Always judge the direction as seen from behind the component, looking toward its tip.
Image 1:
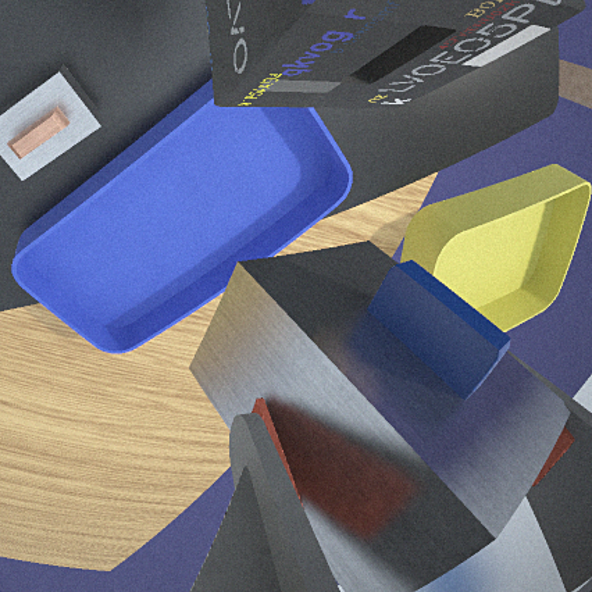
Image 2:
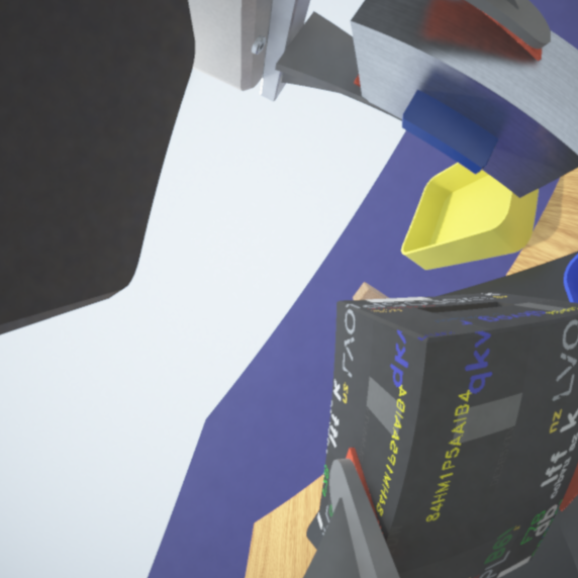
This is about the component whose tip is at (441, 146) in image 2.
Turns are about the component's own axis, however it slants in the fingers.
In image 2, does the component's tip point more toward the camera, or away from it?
toward
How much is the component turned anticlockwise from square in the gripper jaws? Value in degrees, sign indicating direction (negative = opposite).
-20
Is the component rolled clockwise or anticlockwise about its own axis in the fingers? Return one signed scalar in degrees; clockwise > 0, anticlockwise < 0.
+20
